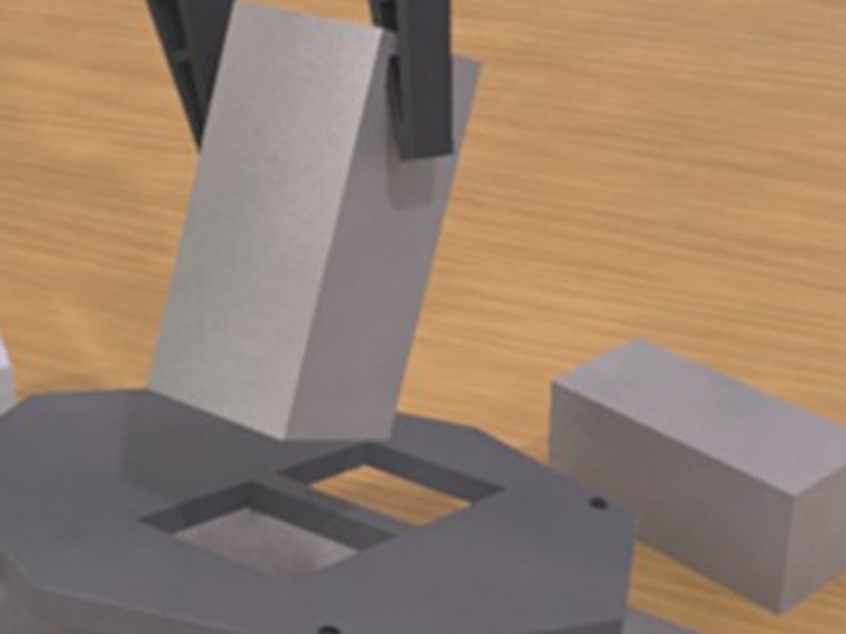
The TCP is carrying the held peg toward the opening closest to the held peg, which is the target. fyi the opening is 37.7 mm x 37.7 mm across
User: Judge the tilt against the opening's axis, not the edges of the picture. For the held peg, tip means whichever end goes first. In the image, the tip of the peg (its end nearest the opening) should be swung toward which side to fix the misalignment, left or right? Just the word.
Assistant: right
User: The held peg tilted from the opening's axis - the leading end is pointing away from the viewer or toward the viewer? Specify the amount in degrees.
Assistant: Toward, 8°
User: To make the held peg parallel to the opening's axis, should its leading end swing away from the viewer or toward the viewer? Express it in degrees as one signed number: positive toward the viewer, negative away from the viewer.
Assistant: -8
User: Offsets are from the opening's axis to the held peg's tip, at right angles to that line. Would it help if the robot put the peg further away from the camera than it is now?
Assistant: Yes
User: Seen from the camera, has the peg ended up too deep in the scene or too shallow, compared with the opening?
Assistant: Too shallow
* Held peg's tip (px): [269, 414]
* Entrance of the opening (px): [268, 527]
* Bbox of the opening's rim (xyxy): [134, 480, 397, 582]
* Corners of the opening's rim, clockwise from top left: [134, 519], [250, 480], [397, 535], [288, 582]
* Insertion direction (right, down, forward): [-0.13, 0.95, 0.29]
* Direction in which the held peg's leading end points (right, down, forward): [-0.23, 0.96, 0.14]
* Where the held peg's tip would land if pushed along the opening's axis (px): [253, 534]
